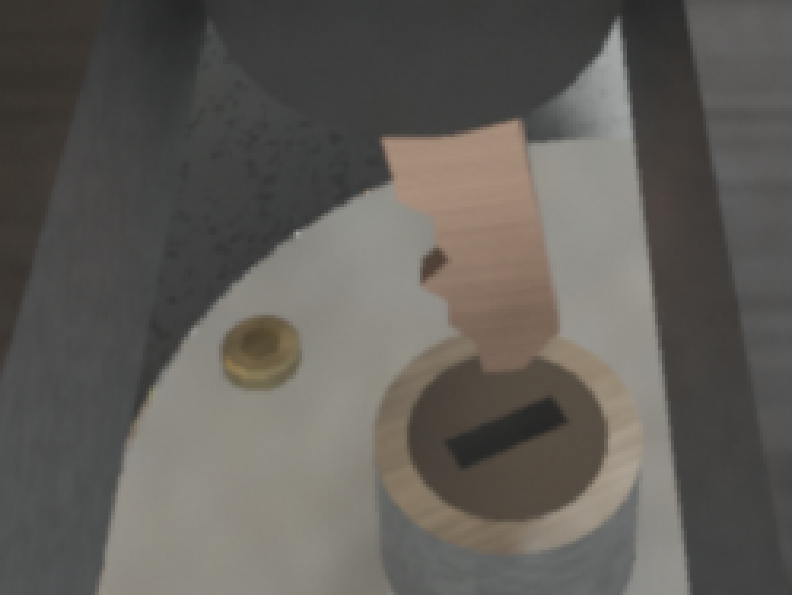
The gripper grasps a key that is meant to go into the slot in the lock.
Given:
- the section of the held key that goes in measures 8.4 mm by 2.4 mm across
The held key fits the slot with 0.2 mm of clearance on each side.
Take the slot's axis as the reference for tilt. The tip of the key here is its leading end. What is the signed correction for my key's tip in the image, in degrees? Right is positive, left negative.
-9°

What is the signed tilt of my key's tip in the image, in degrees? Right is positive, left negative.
9°

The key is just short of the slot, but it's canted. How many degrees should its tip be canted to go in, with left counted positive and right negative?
+9°

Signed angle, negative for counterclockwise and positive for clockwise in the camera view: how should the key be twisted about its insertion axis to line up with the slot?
-27°

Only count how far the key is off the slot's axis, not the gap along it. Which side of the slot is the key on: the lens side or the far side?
the lens side
